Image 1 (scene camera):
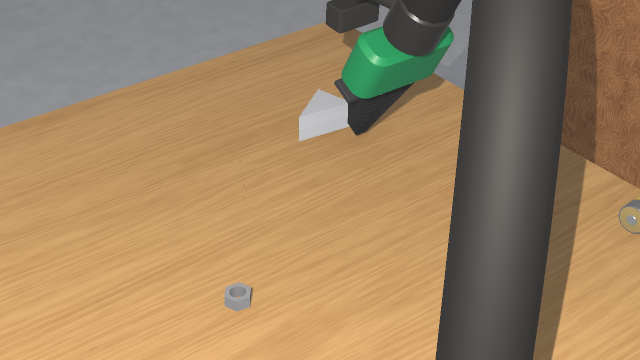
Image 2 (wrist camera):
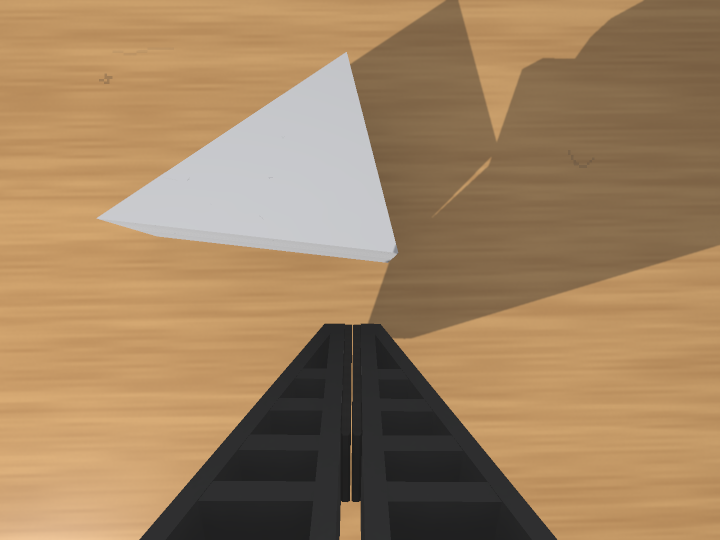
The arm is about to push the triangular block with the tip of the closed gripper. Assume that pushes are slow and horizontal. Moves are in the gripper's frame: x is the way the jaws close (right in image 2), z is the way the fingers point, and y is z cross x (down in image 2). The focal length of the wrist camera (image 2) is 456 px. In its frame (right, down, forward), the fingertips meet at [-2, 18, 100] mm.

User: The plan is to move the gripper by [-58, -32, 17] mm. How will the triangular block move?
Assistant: It slides, and turns clockwise by about 20° (seen from above).

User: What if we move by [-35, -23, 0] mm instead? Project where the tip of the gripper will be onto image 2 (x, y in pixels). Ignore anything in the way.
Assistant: [174, 255]

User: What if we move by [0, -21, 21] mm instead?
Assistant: [353, 228]
